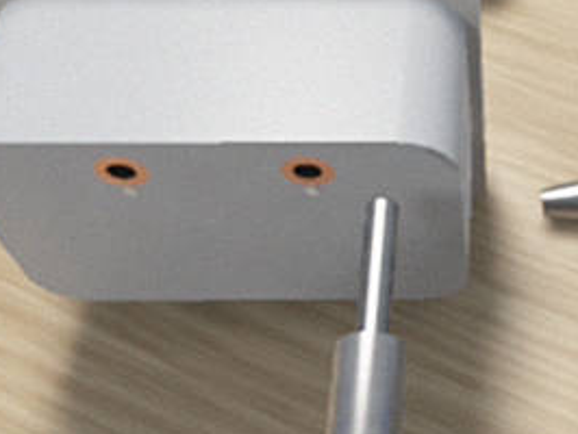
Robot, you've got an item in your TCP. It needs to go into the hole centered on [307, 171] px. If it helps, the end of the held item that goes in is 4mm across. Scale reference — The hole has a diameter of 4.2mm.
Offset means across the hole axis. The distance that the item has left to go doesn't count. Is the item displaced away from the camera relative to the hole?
No

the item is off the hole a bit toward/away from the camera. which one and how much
toward, 16.3 mm
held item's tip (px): (383,203)
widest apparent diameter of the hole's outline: 31 px
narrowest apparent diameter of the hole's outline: 16 px
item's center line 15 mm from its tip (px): (373,320)
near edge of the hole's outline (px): (308,163)
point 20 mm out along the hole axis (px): (288,305)
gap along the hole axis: 13.4 mm
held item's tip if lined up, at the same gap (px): (295,258)
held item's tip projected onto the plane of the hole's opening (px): (391,112)
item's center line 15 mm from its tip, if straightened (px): (372,320)
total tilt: 0.7°
